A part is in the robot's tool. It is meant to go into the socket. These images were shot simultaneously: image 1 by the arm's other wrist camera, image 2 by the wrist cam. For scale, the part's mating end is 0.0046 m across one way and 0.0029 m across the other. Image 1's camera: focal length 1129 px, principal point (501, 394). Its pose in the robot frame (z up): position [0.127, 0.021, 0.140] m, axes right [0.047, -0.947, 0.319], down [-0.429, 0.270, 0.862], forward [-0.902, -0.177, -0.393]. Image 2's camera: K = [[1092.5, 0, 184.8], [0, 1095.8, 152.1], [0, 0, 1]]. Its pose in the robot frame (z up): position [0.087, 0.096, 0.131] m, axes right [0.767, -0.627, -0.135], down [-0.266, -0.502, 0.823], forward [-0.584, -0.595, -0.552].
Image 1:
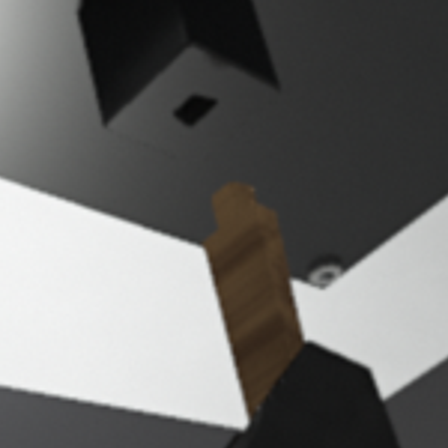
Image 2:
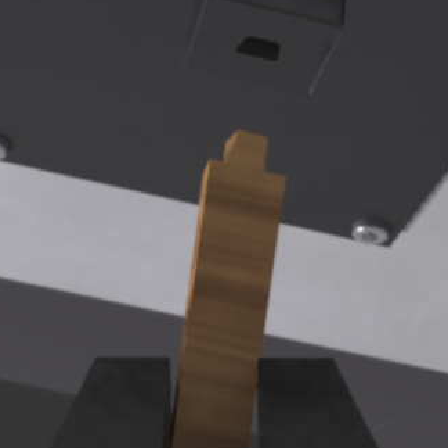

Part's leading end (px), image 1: (229, 193)
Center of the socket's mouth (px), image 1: (194, 109)
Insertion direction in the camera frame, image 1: [-0.32, -0.86, 0.39]
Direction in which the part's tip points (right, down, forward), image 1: [-0.29, -0.86, 0.41]
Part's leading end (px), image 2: (249, 140)
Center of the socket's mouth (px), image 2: (260, 48)
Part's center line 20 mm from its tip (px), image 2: (227, 303)
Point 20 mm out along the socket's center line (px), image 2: (241, 198)
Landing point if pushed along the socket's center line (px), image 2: (259, 58)
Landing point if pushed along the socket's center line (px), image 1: (207, 113)
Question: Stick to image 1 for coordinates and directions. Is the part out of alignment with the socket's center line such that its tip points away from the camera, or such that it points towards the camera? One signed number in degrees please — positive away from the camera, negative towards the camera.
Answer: 1
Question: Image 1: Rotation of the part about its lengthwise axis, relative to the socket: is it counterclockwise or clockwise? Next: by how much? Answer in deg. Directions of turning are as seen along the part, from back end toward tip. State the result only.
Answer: 0°
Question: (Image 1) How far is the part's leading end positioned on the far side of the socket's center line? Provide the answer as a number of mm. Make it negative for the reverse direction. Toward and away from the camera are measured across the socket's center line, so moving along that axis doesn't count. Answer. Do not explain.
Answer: 1.0
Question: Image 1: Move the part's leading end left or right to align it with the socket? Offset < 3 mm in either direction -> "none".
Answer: none
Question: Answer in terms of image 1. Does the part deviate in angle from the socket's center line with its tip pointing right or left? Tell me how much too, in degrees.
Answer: 2° right
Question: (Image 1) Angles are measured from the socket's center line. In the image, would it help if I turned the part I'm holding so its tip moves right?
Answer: No
